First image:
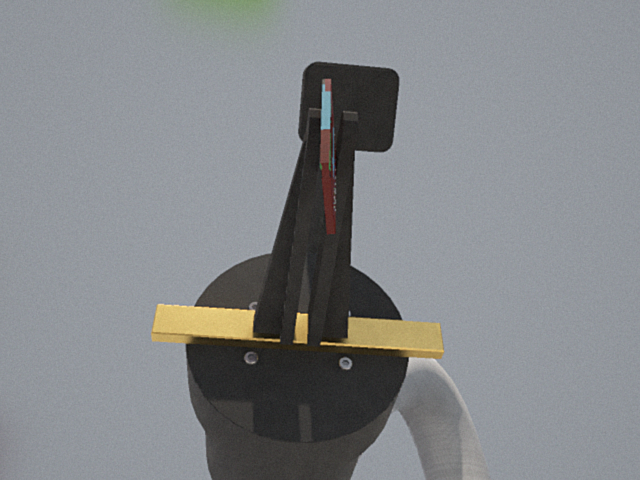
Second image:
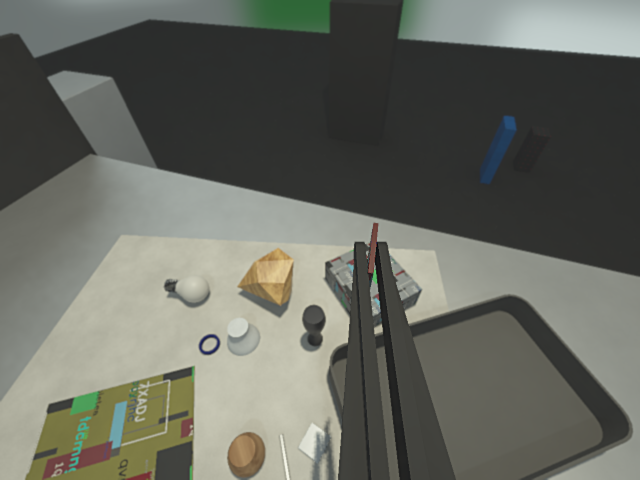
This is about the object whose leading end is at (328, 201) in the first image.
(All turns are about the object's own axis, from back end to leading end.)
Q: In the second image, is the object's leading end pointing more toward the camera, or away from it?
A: away

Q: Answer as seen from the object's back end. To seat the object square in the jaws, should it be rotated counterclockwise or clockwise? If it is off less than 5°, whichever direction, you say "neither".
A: counterclockwise
